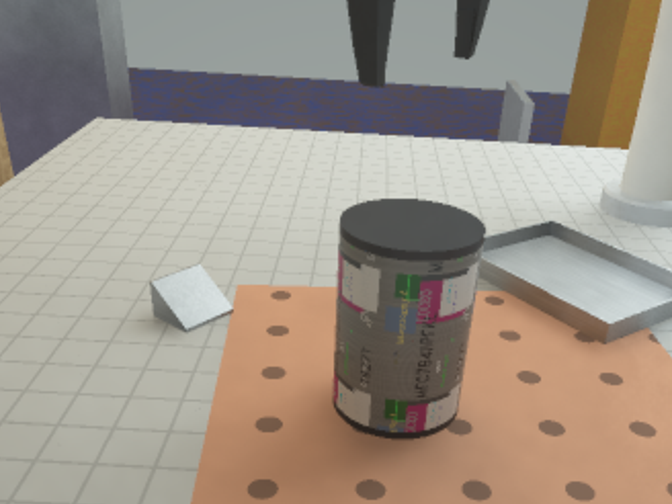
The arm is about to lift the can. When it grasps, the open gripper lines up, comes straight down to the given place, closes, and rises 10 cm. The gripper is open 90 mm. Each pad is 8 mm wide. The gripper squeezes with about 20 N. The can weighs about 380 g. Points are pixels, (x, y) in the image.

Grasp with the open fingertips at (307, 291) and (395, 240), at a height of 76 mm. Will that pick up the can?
No.
